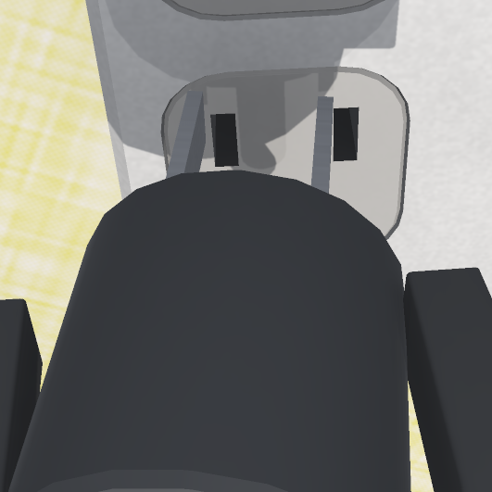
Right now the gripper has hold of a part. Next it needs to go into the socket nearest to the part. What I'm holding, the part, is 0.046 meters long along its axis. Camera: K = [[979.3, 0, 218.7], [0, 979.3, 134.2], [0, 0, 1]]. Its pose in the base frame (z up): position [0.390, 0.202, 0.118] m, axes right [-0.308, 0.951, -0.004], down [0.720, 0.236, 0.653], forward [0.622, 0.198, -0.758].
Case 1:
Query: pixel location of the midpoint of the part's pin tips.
x=261, y=156
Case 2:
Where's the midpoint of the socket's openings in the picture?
x=286, y=173
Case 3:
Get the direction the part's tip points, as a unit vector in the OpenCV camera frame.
[0.12, -0.62, 0.77]
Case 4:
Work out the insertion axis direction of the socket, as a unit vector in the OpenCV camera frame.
[0.00, -0.65, 0.76]
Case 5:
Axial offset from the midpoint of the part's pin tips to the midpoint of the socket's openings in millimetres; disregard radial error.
3.2 mm
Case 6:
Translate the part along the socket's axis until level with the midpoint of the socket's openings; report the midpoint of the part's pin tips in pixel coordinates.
x=260, y=136
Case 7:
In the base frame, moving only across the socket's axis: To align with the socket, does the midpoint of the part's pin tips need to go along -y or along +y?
+y
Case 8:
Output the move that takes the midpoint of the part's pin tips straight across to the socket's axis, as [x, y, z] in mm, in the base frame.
[4.1, 4.4, 0.0]
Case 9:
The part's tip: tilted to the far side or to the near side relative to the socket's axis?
Far side
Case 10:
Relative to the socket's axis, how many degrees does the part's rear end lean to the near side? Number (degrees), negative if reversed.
+2.4
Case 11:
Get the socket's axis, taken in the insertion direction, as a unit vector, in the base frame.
[0.00, 0.00, -1.00]
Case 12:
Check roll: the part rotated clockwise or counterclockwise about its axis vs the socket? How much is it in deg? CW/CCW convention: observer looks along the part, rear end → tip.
Clockwise, 1.5°
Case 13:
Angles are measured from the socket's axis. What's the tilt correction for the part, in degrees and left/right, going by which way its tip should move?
6.7° left
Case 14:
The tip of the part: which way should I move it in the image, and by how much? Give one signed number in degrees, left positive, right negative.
6.7°
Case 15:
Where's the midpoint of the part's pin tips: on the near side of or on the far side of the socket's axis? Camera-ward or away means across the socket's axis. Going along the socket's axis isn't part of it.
Near side
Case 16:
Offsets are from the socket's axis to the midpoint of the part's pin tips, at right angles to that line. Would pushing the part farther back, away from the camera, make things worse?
No
